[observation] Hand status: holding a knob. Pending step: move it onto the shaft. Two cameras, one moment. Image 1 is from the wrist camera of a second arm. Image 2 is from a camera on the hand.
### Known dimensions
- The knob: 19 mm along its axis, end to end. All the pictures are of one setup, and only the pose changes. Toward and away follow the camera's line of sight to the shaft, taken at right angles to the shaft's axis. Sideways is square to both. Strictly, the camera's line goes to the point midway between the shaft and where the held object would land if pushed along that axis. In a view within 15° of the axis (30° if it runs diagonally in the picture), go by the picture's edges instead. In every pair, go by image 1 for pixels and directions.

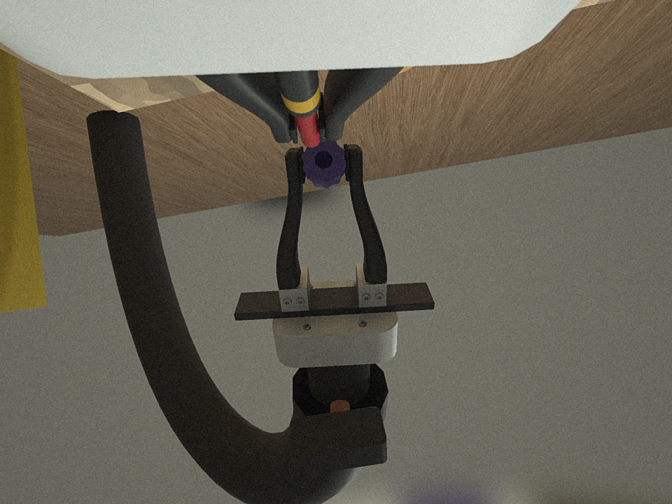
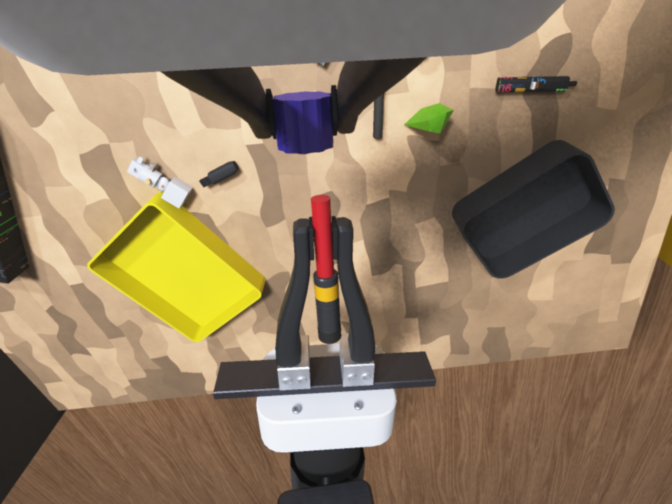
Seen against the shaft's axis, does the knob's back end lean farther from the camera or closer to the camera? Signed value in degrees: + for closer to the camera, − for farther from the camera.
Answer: 0
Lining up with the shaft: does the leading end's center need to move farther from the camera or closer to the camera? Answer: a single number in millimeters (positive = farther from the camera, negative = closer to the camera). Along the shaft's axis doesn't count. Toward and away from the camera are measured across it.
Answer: 4.3
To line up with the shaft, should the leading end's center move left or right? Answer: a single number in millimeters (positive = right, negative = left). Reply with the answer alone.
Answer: -3.8
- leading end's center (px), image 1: (323, 159)
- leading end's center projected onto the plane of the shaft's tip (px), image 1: (321, 145)
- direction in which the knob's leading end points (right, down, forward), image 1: [-0.01, 0.00, -1.00]

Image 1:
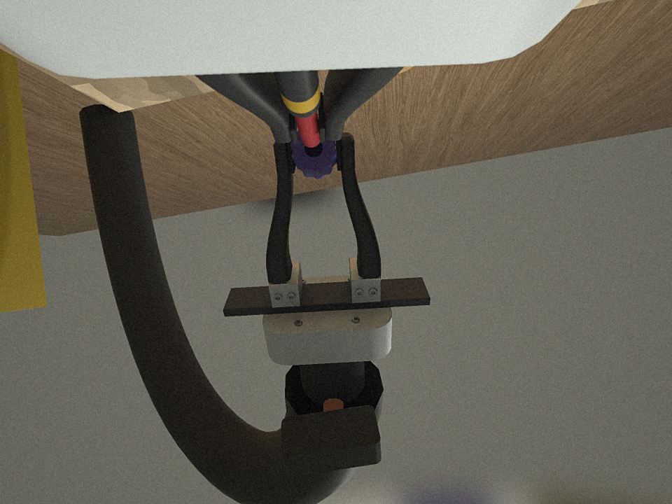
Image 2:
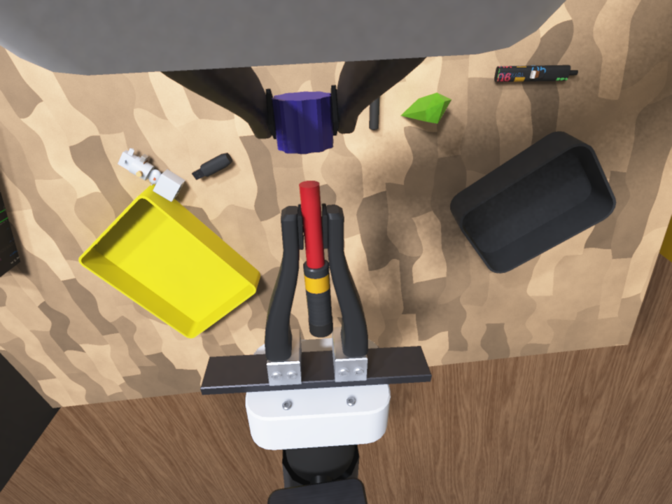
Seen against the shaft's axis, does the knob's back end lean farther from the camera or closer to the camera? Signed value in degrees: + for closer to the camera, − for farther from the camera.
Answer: 0
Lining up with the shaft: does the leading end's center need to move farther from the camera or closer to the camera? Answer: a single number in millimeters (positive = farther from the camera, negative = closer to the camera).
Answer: 0.0
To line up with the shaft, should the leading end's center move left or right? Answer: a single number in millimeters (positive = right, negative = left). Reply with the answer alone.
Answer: 0.0
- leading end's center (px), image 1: (313, 147)
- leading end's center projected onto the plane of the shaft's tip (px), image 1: (311, 137)
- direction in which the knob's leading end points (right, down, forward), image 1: [-0.01, 0.01, -1.00]

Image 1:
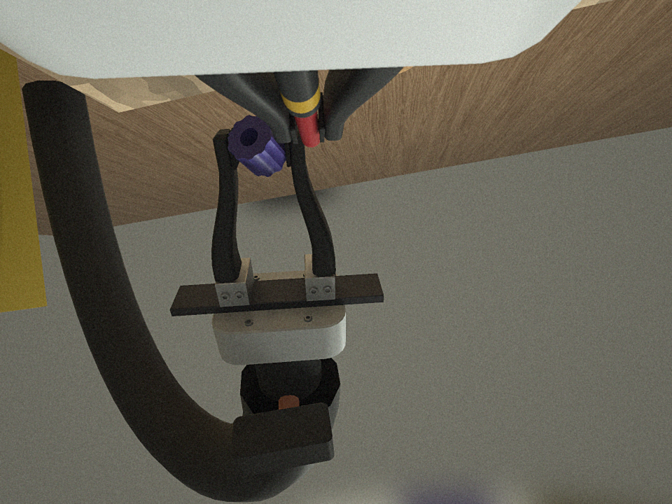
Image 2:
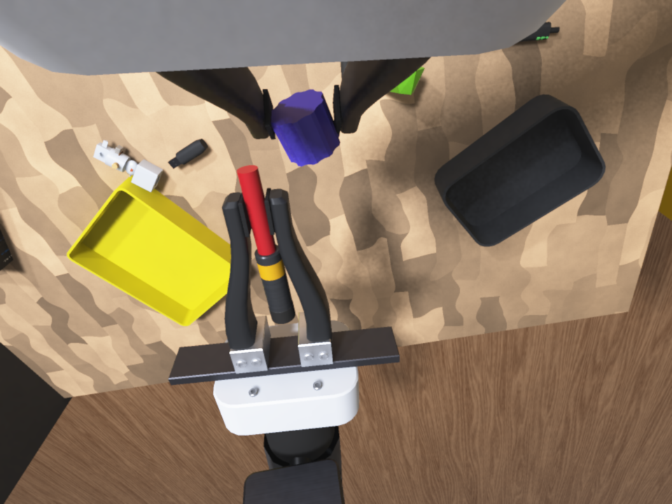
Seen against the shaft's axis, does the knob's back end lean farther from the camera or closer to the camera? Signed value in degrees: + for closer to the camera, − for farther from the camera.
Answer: 19
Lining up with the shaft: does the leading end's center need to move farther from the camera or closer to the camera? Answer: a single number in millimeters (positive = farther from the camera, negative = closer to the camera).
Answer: -14.0
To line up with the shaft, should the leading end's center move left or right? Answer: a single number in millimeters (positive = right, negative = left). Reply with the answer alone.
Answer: 24.7
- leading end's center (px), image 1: (248, 137)
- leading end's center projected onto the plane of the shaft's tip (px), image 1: (246, 134)
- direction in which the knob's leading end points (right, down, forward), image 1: [-0.29, -0.21, -0.93]

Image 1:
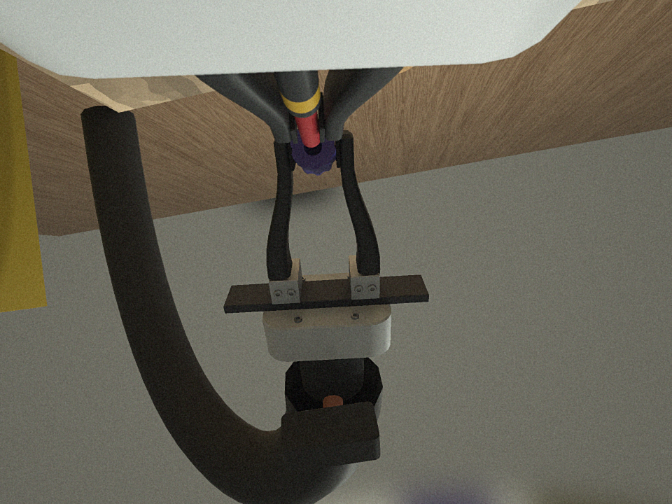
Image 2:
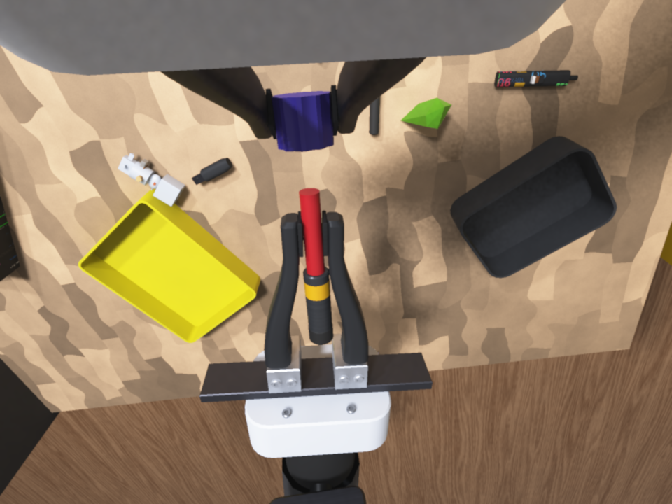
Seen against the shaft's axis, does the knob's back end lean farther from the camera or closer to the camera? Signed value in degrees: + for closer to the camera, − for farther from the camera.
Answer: -3
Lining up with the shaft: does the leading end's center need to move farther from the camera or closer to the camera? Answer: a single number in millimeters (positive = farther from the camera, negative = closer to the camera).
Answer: -1.7
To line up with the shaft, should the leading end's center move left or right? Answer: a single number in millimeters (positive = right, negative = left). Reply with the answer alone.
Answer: 0.1
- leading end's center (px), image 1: (312, 146)
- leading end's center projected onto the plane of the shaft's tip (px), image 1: (309, 133)
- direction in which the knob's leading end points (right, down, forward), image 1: [-0.02, 0.06, -1.00]

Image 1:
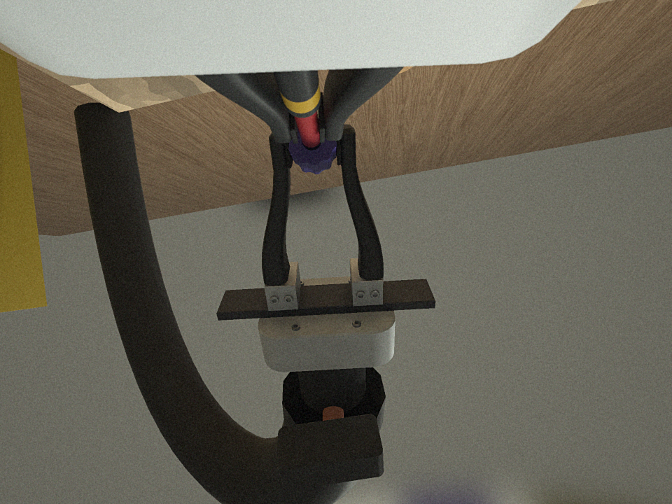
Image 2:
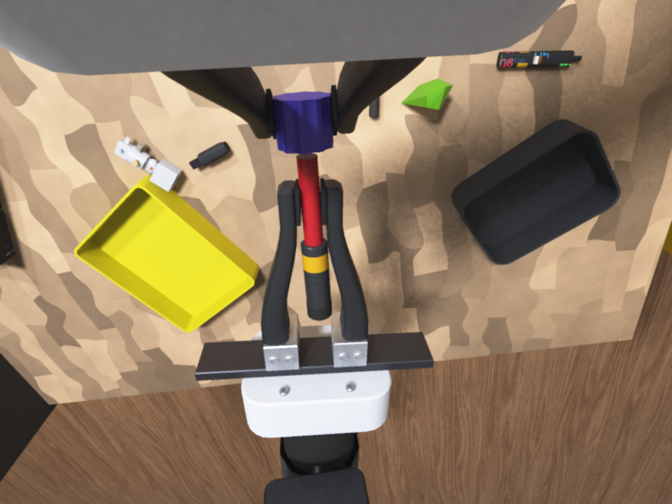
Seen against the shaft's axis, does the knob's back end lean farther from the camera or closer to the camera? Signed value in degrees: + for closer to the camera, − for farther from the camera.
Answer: 0
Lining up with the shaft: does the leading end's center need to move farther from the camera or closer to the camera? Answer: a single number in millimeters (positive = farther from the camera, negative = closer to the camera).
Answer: 0.0
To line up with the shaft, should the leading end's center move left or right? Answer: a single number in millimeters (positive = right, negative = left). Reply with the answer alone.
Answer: 0.0
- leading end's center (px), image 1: (311, 140)
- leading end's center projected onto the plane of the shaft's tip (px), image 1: (311, 137)
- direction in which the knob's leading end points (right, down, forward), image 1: [-0.01, 0.00, -1.00]

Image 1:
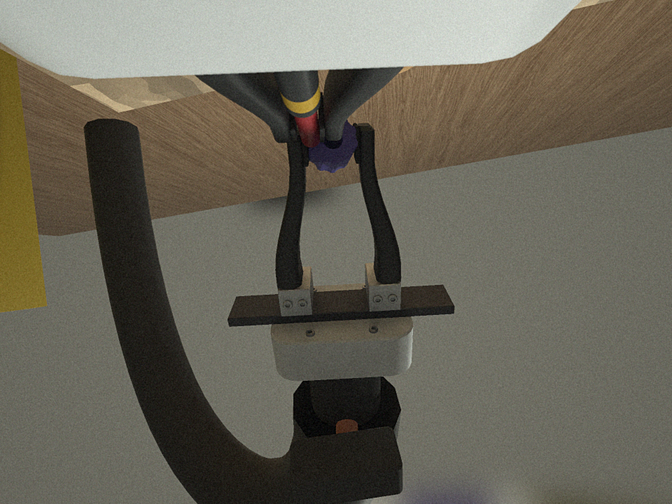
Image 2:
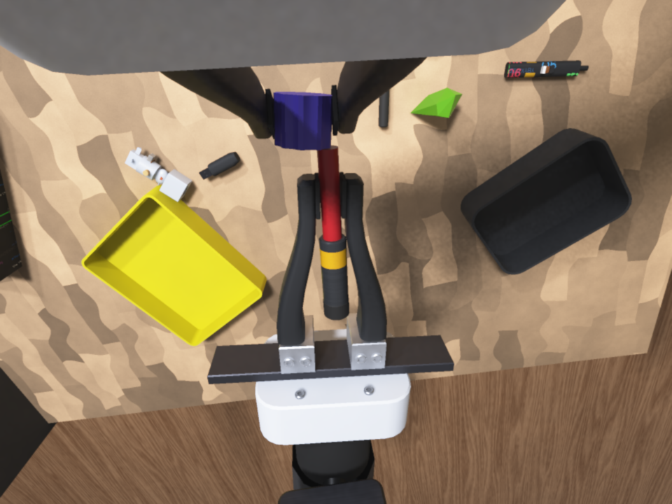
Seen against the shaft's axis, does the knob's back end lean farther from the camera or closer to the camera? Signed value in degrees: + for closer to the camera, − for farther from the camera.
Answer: -2
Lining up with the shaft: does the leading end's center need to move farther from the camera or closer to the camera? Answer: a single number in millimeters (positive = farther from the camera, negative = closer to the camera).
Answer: 1.4
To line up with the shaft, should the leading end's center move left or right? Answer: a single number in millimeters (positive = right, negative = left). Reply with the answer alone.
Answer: -9.4
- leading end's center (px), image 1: (332, 139)
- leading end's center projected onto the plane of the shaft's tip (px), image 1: (332, 137)
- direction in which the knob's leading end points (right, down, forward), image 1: [0.09, 0.02, -1.00]
